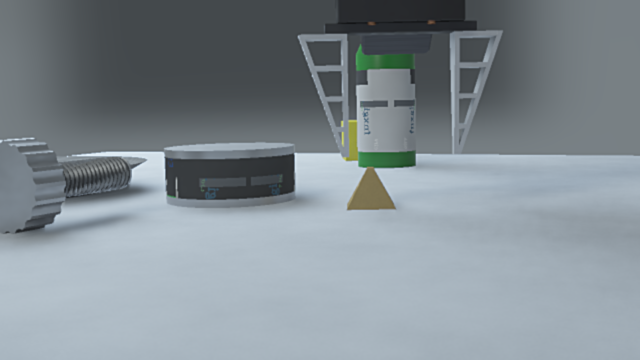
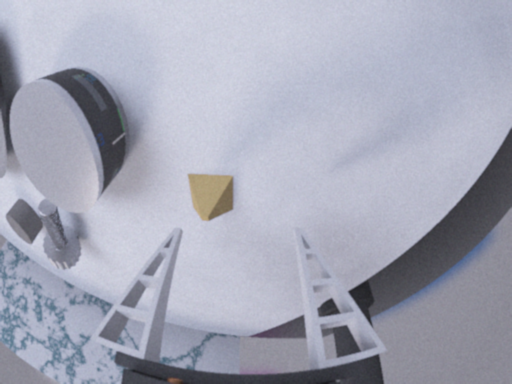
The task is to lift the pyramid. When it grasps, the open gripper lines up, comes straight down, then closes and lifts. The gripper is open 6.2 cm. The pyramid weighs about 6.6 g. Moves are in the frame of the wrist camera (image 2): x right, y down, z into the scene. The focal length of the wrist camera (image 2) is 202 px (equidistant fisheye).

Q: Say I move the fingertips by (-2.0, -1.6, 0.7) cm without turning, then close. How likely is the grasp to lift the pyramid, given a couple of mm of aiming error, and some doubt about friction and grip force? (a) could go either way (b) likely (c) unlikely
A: a
